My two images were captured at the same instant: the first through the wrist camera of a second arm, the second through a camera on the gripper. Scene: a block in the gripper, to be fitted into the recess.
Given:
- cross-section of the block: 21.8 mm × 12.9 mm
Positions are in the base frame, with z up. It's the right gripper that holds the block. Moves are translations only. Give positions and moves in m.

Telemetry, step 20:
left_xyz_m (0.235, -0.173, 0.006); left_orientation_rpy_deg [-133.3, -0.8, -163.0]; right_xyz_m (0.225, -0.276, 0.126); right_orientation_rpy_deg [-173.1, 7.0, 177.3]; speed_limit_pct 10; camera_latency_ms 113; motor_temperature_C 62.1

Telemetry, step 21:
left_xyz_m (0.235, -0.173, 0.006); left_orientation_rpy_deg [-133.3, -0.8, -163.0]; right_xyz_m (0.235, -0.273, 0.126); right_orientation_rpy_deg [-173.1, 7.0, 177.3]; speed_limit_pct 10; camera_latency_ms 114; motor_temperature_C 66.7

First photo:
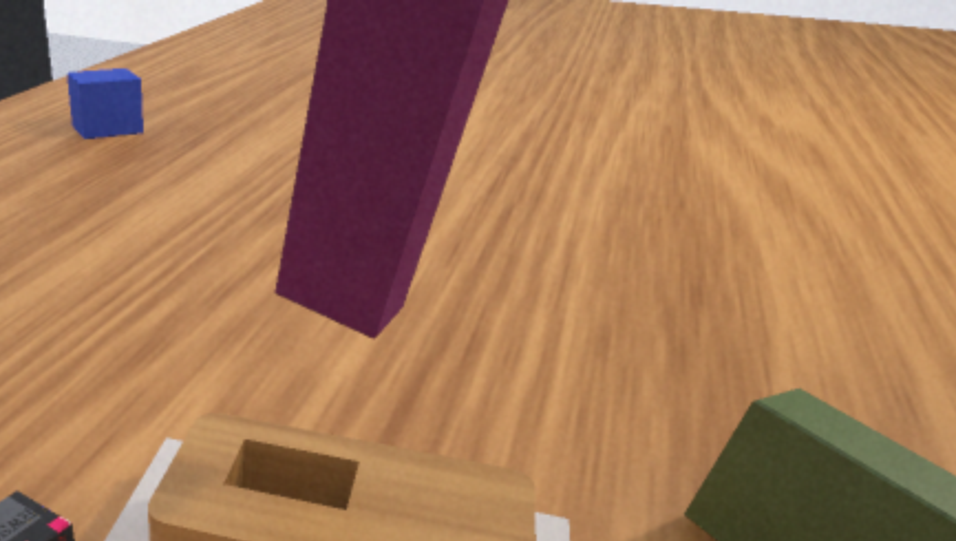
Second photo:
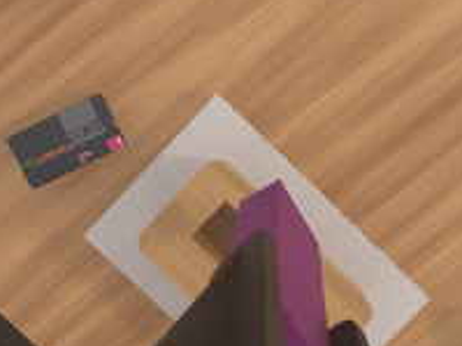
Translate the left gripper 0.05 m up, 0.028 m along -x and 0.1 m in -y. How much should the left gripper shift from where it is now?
(-0.028, -0.100, 0.050)
